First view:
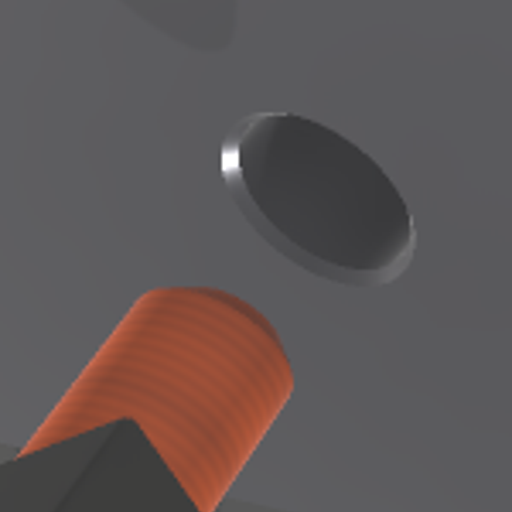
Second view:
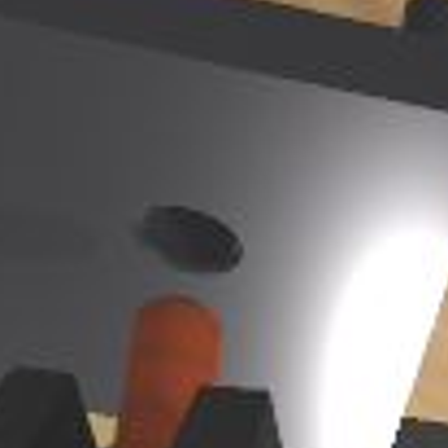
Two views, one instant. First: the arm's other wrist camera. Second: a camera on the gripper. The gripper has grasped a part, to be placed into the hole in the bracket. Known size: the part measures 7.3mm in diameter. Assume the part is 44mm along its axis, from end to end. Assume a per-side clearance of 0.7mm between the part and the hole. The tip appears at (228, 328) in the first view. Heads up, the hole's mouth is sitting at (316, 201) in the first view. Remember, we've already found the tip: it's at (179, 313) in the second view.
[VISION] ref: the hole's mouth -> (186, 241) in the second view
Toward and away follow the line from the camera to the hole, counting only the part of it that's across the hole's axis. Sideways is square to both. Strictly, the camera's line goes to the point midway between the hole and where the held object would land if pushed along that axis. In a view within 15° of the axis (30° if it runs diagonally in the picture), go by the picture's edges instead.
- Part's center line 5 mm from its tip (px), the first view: (158, 426)
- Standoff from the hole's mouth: 7.0 mm
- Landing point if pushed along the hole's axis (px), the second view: (196, 242)
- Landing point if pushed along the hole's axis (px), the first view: (326, 216)
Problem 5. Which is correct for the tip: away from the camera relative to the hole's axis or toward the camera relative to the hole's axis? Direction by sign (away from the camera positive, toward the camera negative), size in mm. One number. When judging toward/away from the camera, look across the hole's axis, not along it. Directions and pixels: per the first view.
0.4
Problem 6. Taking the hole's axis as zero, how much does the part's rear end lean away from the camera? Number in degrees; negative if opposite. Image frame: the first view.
1.5
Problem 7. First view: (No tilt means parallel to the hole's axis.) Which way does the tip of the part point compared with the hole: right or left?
Left
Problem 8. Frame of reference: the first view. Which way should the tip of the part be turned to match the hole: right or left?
Right
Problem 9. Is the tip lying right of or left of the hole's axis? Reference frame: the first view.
Right
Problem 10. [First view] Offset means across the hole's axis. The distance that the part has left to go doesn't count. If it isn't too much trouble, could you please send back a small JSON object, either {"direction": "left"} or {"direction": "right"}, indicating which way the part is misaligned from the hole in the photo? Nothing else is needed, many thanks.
{"direction": "right"}
